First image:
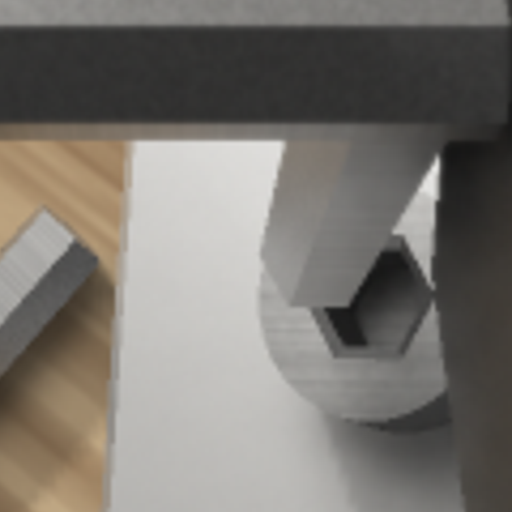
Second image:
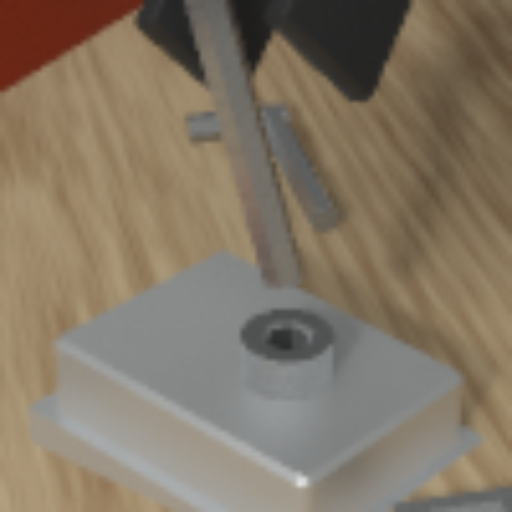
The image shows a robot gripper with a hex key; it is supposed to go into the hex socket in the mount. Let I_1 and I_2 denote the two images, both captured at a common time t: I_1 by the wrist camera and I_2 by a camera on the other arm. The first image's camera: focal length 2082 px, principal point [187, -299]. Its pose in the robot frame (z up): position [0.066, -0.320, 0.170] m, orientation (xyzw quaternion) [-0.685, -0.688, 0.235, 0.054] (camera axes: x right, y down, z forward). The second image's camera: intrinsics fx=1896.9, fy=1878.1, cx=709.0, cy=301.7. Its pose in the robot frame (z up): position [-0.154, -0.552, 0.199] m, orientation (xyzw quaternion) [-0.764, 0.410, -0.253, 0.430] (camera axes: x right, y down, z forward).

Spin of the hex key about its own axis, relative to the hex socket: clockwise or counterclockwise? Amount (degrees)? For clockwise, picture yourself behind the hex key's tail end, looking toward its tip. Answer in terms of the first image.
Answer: Counterclockwise, 3°

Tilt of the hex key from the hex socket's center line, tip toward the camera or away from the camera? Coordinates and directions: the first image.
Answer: Away

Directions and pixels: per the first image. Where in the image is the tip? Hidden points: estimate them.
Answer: [316, 256]

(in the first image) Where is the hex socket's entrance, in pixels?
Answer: [368, 296]

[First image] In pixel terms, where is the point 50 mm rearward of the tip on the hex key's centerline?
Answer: [386, 86]

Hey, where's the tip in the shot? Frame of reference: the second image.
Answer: [285, 282]

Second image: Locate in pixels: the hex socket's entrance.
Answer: [287, 335]

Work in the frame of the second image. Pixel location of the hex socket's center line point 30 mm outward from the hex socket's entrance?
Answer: [290, 187]

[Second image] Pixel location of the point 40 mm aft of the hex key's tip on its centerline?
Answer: [223, 56]

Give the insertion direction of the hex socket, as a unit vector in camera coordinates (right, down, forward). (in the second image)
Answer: [-0.14, 0.82, 0.55]

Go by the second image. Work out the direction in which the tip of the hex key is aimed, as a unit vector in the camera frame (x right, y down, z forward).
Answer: [0.17, 0.92, 0.37]

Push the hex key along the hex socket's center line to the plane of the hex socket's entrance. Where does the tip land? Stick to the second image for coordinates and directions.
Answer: [284, 337]

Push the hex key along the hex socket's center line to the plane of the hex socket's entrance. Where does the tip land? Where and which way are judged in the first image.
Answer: [368, 284]

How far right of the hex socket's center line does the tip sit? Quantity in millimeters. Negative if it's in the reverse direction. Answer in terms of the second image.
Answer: -0.5
